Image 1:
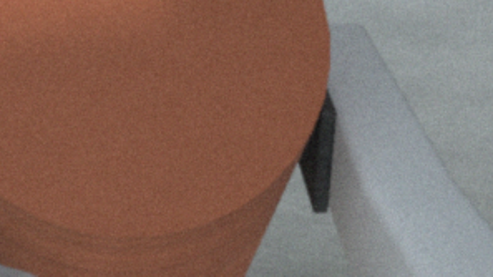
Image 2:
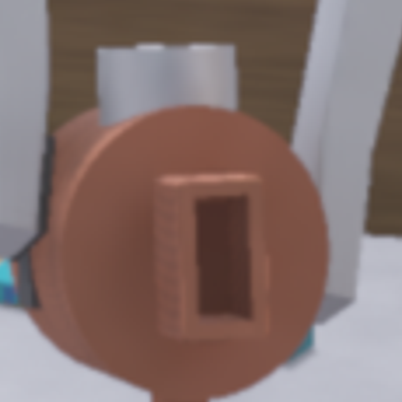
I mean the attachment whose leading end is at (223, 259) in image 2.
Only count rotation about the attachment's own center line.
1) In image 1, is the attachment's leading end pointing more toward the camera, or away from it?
away

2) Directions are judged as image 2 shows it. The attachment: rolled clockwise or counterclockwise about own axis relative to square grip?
counterclockwise
